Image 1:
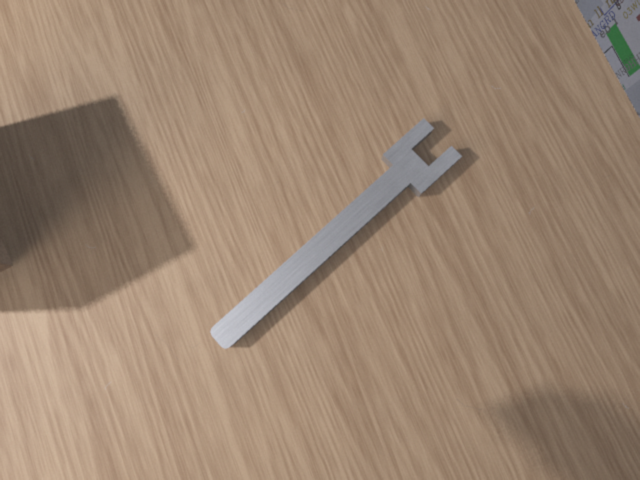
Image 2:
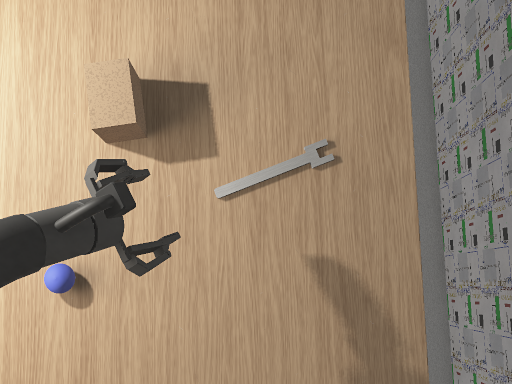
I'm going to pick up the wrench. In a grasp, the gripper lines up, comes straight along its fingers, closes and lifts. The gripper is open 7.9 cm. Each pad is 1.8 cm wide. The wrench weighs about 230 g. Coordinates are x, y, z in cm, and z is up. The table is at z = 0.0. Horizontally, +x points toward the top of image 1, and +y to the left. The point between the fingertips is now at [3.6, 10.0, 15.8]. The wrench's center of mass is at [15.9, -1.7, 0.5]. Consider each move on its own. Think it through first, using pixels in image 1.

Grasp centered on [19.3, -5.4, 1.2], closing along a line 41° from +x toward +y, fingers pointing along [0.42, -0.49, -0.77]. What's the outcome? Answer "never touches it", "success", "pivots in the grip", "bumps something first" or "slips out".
Open fingertips: [361, 123] and [449, 218]
Their height above the table: 1.2 cm
Way in: clear.
The fingers overlap it by 0.3 cm from their tips.
Width at the pads: 1.4 cm
Once gripped, the pads press on it head-on.
Weight: about 230 g
Center of mass: [343, 227]
The pads can hold that.
Answer: success

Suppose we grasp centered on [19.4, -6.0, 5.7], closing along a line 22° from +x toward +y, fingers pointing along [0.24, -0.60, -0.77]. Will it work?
Open fingertips: [401, 74] and [465, 209]
Their height above the table: 5.7 cm
Way in: clear.
Between the pads: nothing. They close 5.6 cm short of it.
Answer: No

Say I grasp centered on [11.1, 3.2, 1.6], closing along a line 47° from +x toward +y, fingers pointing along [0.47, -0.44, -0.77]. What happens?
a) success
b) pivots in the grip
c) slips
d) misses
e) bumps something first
Open fingertips: [210, 258] and [310, 353]
Their height above the table: 1.6 cm
Way in: clear.
Between the pads: nothing. They close 0.2 cm short of it.
Answer: d

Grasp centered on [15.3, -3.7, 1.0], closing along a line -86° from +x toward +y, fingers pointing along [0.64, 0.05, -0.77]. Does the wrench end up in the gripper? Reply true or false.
Open fingertips: [312, 240] and [444, 230]
Their height above the table: 1.0 cm
Way in: a finger hits the wrench at [300, 259].
Answer: false

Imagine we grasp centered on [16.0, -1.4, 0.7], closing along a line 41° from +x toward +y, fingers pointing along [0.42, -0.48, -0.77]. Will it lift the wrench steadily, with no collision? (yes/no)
Open fingertips: [296, 176] and [383, 272]
Their height above the table: 0.7 cm
Way in: clear.
The fingers overlap it by 1.0 cm from their tips.
Width at the pads: 1.5 cm
Once gripped, the pads press on it head-on.
Weight: about 230 g
Center of mass: [343, 227]
The pads can hold that.
Answer: yes

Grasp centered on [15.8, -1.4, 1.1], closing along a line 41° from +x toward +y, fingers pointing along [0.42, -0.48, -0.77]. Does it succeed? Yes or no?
Open fingertips: [296, 178] and [384, 276]
Their height above the table: 1.1 cm
Way in: clear.
The fingers overlap it by 0.5 cm from their tips.
Width at the pads: 1.4 cm
Once gripped, the pads press on it head-on.
Weight: about 230 g
Center of mass: [343, 227]
The pads can hold that.
Answer: Yes
